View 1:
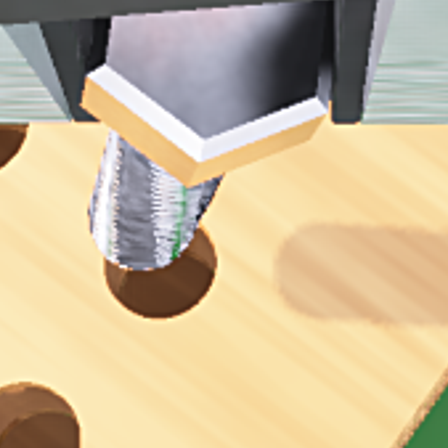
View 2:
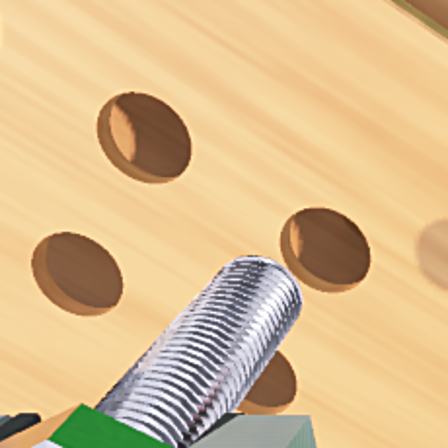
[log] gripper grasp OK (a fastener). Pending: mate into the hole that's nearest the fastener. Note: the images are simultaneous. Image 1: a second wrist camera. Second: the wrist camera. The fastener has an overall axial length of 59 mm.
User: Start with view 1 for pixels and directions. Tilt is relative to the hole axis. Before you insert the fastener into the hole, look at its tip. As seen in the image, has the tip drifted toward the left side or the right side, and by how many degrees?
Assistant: The left side, 9 degrees
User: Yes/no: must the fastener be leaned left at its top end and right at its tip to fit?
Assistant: yes
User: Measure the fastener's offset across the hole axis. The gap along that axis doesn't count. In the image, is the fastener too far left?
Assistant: Yes
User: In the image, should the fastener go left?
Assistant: No
